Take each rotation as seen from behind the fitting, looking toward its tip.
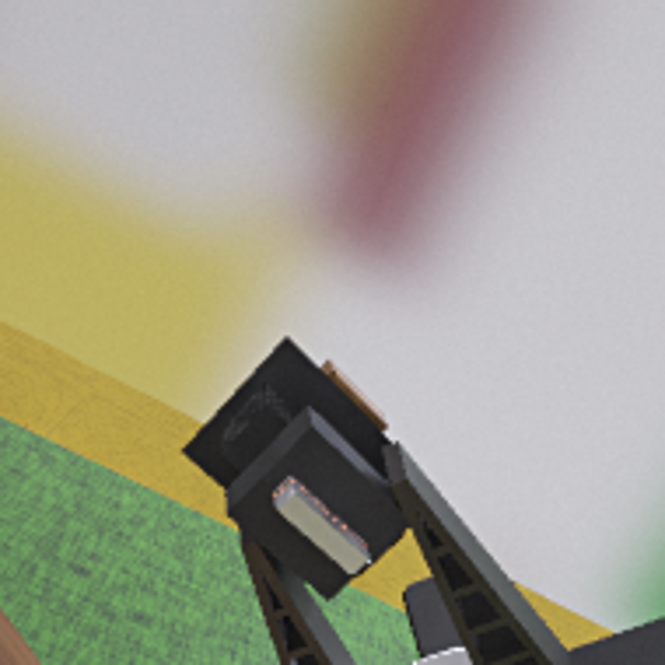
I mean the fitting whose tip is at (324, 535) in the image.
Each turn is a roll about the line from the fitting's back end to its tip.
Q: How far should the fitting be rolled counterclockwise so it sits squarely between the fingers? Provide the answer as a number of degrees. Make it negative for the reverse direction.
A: 21
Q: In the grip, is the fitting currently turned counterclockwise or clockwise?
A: clockwise
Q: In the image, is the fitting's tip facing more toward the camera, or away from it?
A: toward
